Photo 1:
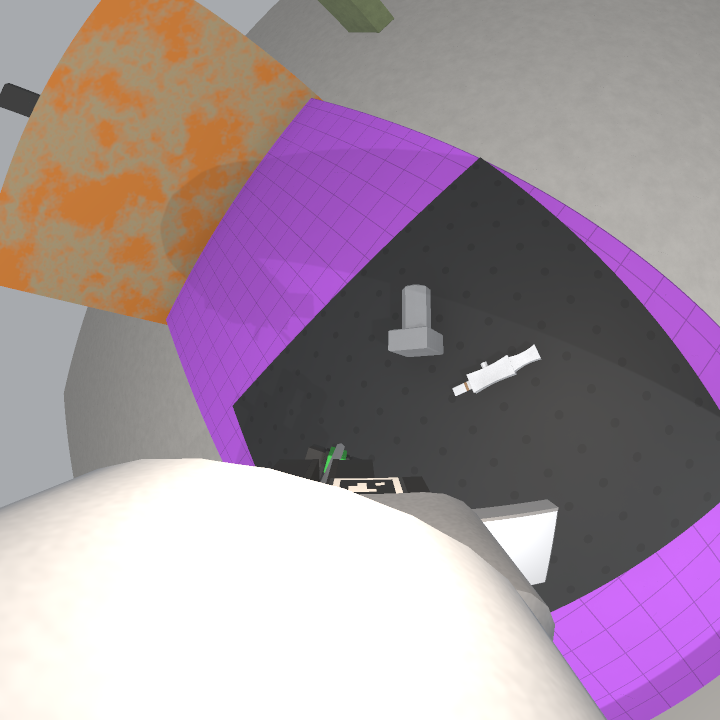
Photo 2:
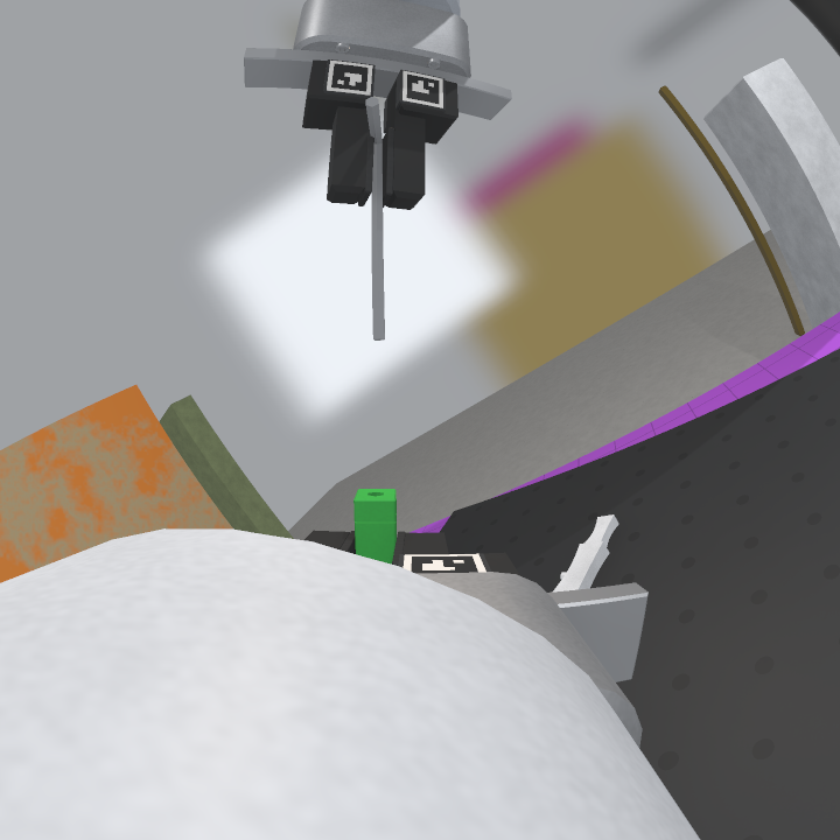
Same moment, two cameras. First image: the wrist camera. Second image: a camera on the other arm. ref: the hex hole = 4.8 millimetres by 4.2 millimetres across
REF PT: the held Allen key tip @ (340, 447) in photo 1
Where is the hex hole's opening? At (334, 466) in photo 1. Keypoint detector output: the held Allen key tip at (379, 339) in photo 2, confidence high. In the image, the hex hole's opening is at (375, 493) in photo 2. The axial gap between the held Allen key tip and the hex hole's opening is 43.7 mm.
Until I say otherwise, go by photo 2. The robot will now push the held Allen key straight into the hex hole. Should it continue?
Not yet. Shift the held Allen key 1.2 mm left and 22.8 mm to the near side. Then slide it straight in.
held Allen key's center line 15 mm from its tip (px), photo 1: (337, 455)
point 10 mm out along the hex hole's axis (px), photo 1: (333, 471)
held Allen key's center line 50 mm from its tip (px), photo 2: (377, 195)
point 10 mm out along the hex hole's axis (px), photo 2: (375, 457)
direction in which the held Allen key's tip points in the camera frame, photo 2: [0.03, 0.99, 0.10]
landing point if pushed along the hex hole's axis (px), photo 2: (379, 475)
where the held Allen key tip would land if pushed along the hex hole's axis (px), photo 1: (344, 430)
